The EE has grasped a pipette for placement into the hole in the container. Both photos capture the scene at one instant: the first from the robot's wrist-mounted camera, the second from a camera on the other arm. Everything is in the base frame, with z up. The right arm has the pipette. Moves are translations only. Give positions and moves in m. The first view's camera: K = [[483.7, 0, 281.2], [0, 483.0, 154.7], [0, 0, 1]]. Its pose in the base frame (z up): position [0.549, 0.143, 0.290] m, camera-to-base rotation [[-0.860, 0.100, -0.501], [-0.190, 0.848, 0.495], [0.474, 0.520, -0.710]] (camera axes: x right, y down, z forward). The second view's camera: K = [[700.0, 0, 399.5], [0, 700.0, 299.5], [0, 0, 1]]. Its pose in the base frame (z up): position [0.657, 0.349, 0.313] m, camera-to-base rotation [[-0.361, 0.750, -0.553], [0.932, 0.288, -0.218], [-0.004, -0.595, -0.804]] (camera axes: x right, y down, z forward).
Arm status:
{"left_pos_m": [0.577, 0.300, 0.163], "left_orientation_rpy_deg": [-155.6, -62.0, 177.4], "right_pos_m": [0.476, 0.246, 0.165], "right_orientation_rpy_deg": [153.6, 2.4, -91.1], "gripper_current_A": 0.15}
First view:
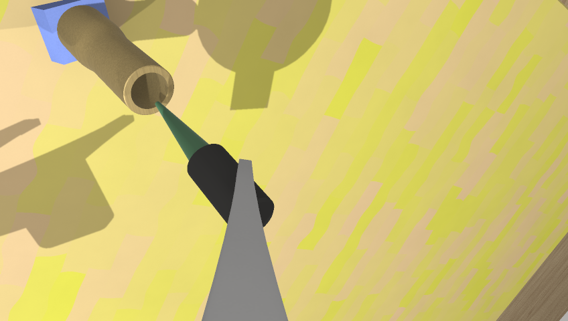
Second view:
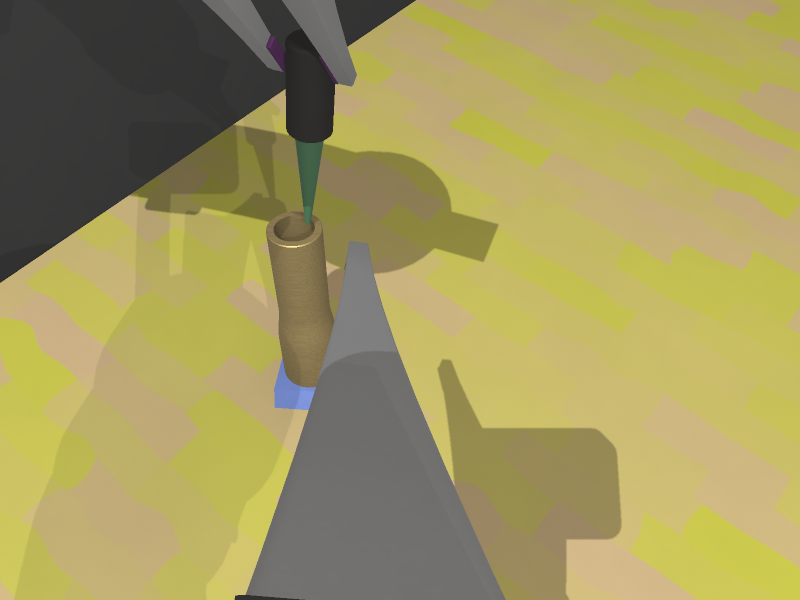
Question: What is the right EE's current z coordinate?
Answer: 0.165 m
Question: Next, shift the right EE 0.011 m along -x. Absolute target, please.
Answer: [0.465, 0.246, 0.165]
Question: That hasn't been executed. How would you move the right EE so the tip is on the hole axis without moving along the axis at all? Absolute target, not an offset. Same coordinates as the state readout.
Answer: [0.479, 0.241, 0.165]
